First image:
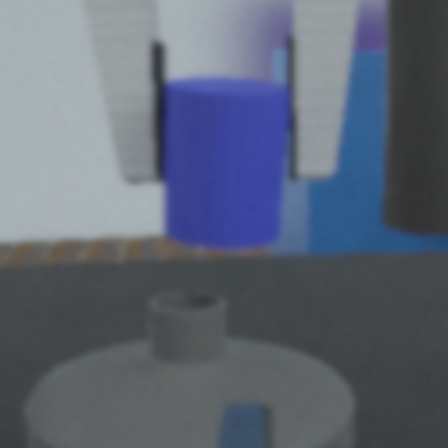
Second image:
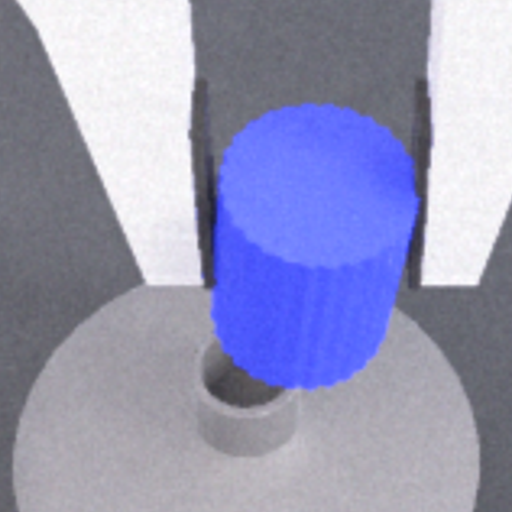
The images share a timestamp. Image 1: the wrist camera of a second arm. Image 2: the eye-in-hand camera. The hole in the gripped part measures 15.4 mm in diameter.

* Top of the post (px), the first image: (187, 301)
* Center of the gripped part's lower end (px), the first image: (221, 230)
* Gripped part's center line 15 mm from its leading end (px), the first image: (225, 146)
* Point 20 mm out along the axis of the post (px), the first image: (184, 190)
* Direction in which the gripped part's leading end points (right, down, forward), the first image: [-0.06, 0.91, 0.41]
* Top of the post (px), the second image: (246, 368)
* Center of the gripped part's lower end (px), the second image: (299, 311)
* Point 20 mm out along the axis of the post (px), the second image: (244, 268)
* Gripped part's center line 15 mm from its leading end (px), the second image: (310, 239)
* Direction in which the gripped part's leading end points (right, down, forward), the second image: [-0.09, 0.55, 0.83]
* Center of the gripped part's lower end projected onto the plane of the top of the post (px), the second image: (297, 373)
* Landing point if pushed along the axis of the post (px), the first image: (221, 302)
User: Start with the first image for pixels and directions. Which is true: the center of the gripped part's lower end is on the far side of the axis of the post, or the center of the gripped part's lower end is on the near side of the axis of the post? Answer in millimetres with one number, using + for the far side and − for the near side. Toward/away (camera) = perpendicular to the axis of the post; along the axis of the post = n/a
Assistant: -1.4
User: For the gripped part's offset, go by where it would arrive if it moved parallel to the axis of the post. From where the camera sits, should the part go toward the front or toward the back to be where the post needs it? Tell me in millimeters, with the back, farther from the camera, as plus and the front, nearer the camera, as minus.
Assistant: +1.4 mm
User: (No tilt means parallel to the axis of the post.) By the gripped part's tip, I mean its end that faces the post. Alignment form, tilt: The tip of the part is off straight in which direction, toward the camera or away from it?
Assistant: The tip is off straight by 5° away from the camera.
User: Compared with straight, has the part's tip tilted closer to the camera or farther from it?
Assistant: Farther from the camera.
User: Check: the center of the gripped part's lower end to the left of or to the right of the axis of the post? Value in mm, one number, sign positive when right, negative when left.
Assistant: 6.1
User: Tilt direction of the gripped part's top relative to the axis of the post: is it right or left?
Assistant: Right
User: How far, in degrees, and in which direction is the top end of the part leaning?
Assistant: 3° to the right
